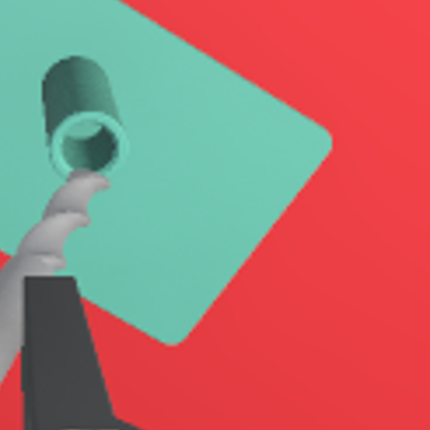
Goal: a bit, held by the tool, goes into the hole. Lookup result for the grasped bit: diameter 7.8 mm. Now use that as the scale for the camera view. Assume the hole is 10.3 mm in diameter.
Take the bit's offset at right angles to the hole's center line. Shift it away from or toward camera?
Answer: Away
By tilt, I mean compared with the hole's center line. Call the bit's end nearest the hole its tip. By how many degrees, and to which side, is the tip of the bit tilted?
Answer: 14° to the right
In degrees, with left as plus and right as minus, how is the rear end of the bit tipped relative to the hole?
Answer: +14°
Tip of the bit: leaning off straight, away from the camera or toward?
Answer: Away
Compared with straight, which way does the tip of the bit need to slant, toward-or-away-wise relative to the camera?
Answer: Toward the camera
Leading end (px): [89, 180]
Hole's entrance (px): [88, 149]
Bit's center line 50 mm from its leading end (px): [24, 285]
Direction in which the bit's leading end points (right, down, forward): [0.29, -0.30, 0.91]
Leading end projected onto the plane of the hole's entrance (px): [82, 142]
